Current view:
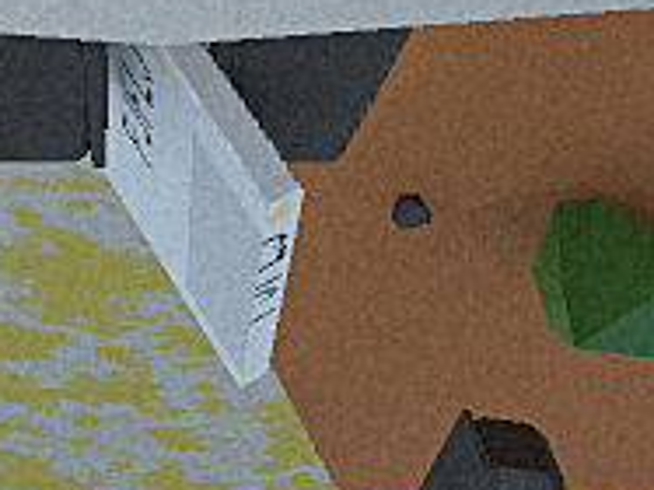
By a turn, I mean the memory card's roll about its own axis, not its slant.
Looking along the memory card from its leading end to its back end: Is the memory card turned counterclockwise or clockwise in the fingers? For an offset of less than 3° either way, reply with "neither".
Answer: clockwise

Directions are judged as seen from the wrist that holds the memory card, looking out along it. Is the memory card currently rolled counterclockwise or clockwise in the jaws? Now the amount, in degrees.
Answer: counterclockwise, 30.8°

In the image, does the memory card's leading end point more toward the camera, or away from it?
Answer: away
